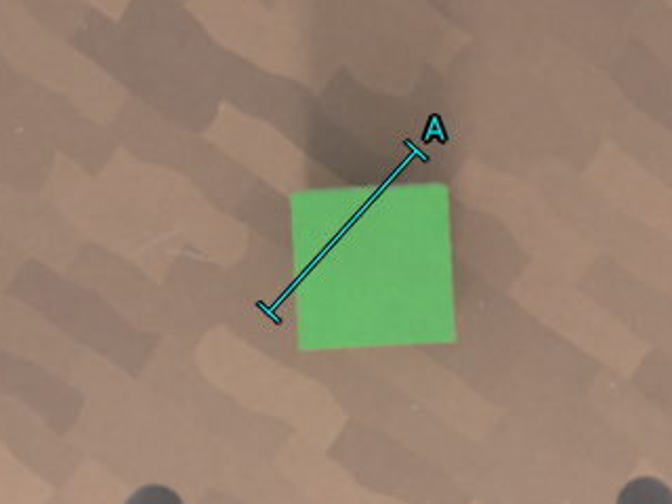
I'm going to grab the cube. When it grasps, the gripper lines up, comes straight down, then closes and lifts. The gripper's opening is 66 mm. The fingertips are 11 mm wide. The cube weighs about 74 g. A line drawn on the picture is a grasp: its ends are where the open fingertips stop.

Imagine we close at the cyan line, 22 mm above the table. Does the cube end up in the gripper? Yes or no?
No
